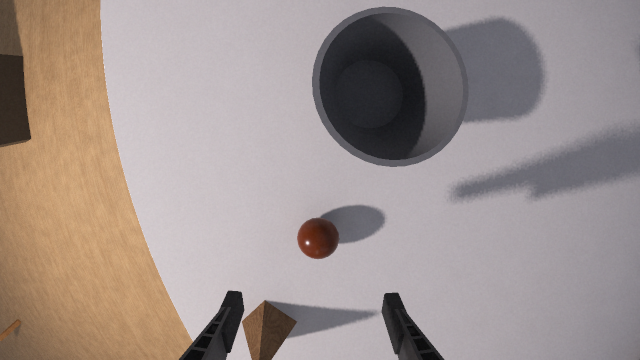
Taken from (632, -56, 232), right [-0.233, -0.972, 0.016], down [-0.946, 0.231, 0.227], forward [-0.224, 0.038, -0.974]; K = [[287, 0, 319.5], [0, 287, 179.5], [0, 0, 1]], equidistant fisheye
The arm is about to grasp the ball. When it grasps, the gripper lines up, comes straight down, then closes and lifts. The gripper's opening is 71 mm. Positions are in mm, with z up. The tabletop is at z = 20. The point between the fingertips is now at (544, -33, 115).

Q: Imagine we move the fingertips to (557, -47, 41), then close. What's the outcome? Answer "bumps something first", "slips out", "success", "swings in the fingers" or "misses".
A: slips out

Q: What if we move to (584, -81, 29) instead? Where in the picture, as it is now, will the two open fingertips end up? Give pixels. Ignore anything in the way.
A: (315, 169) and (410, 171)

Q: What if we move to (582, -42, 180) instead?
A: (175, 326) and (446, 329)
